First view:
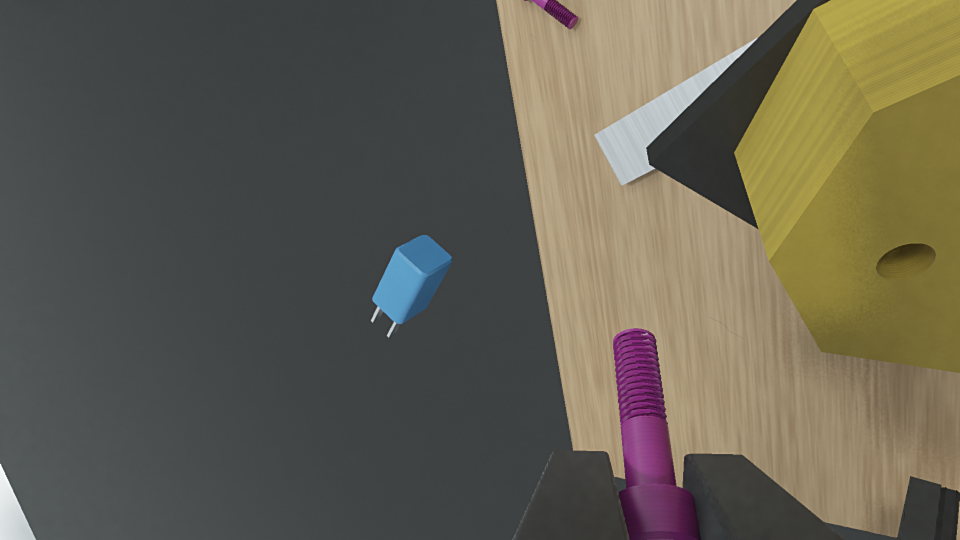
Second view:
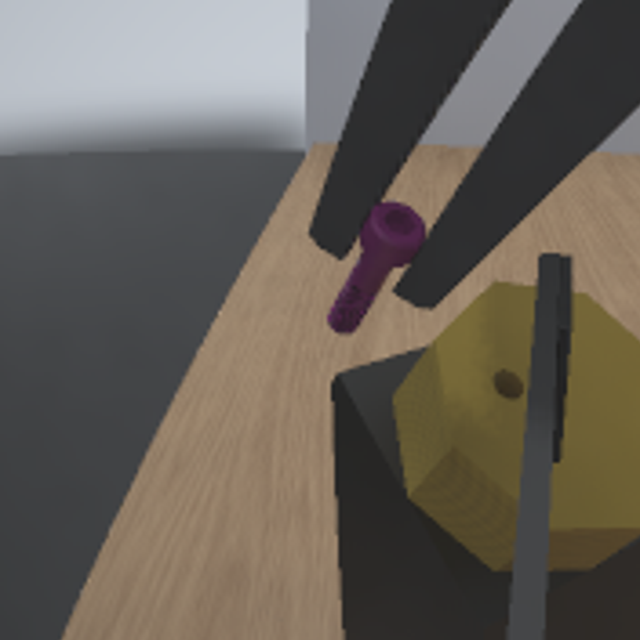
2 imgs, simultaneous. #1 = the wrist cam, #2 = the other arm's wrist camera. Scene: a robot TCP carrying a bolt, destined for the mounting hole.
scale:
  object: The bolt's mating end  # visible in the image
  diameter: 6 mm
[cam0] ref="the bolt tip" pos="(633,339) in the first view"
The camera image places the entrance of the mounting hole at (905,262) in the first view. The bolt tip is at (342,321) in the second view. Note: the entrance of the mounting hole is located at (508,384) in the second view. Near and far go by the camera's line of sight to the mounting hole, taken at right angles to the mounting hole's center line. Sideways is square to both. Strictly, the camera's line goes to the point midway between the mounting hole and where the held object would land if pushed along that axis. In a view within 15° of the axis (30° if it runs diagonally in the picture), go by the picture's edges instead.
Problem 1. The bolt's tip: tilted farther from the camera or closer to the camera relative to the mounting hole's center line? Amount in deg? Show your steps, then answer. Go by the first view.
Tip at (633,339)
20 mm back along its center line: (650,476)
If it were straight, that would be at (650,474)
The difference has a component of 2.1 px farther from the camera
At about 4.37 px/mm, that's 2.1 / 4.37 = 0.5 mm
Its tail end leans asin(0.5 / 20) = 1° that way, so its tip points closer to the camera
=> 1 degree closer
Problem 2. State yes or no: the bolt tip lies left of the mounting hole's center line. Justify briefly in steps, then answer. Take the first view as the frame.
Tip at (633,339), mounting hole at (905,262)
Gap along the axis ≈ 4.0 mm
Pushed straight in, it lands at (631,317)
Its miss has a component of 278.1 px left
Scale that way ≈ 8.01 px/mm
Offset = 278.1 / 8.01 = 34.7 mm
=> Yes
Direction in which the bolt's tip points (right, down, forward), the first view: [0.06, -0.75, 0.66]
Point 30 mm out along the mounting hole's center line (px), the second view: (588,295)
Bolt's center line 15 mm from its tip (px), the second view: (370,273)
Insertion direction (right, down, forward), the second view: [-0.46, 0.52, 0.72]
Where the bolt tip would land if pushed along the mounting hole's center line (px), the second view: (335,333)
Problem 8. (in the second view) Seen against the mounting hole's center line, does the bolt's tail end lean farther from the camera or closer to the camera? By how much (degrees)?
1 degree closer
